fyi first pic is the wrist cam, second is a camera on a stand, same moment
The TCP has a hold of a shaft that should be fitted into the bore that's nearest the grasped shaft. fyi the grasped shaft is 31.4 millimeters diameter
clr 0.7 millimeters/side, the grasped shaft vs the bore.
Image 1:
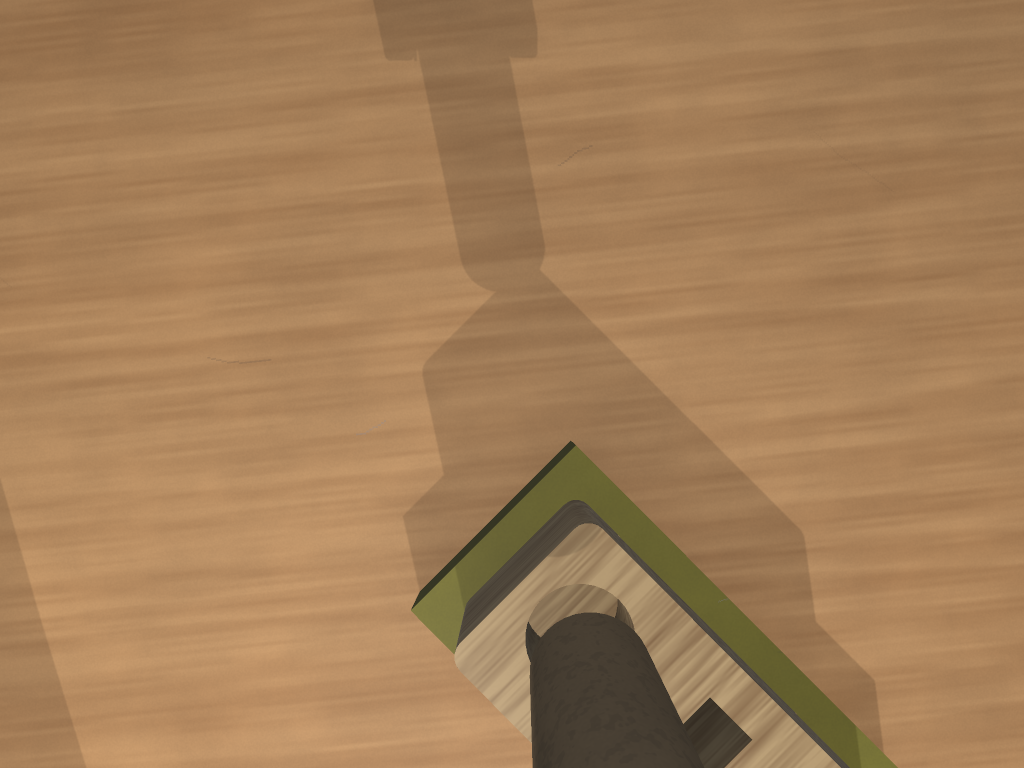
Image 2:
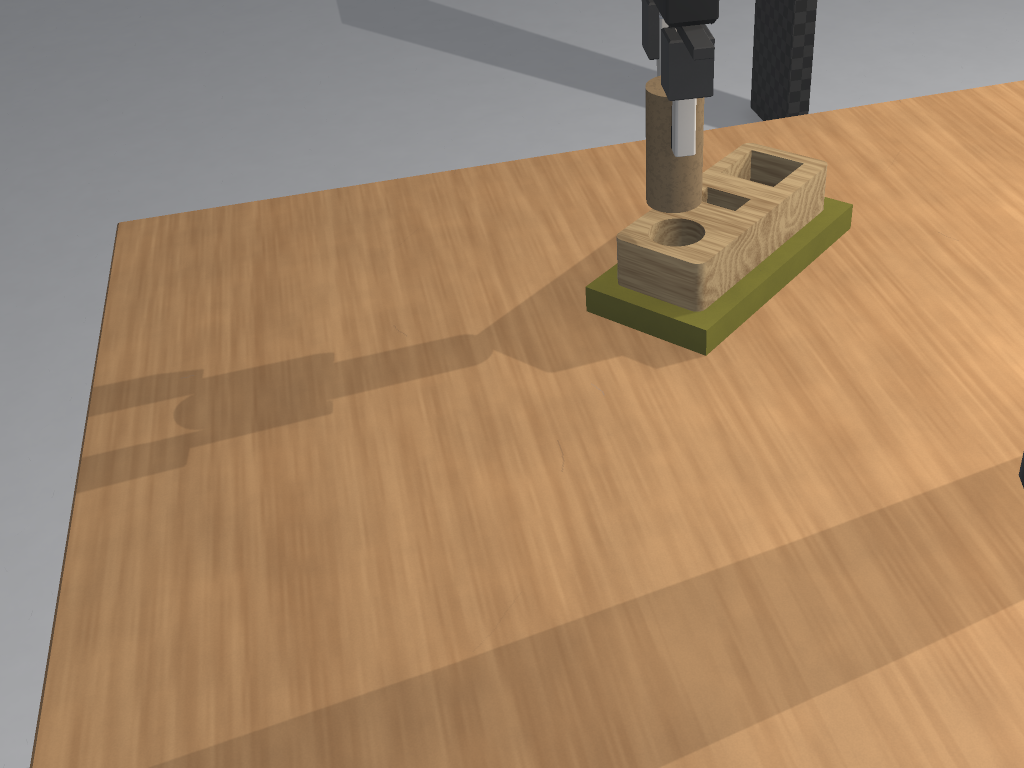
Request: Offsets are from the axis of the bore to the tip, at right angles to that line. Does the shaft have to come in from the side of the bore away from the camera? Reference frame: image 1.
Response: No
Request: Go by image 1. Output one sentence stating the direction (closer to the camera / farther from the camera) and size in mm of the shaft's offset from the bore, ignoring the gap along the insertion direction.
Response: The shaft is 1.6 mm closer to the camera.
